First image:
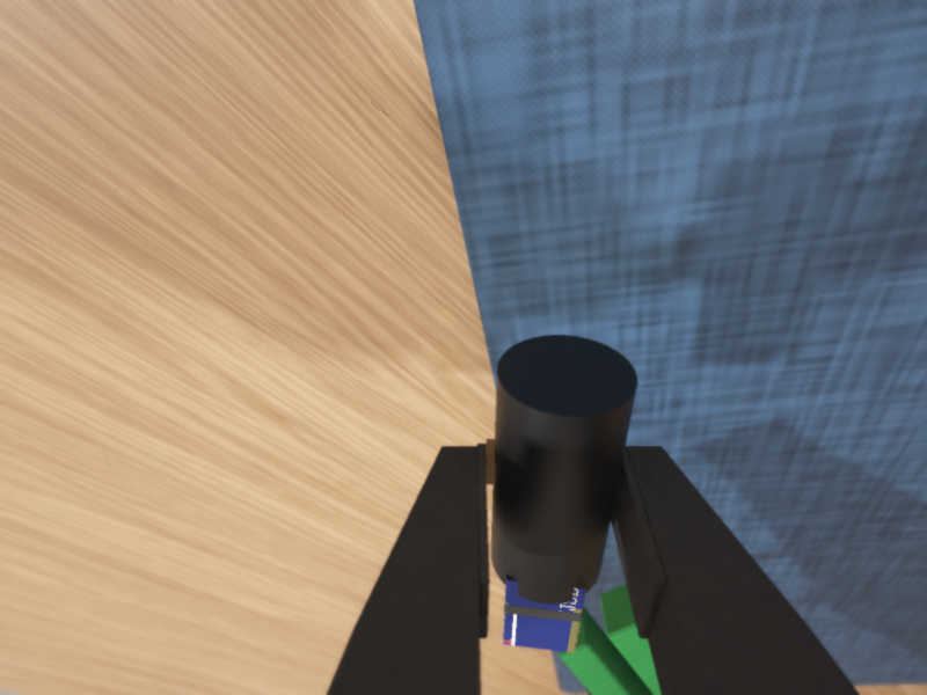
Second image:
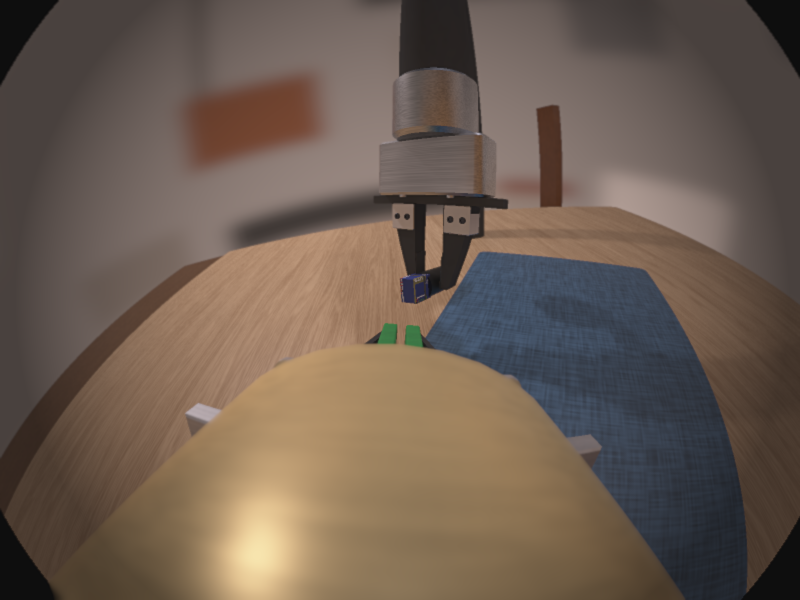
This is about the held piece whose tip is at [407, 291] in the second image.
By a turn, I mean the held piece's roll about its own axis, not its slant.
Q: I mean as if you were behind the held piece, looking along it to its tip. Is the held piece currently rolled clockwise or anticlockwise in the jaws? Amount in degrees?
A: 7.3° clockwise
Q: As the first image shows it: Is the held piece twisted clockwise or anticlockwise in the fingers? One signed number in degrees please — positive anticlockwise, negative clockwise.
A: -7.3
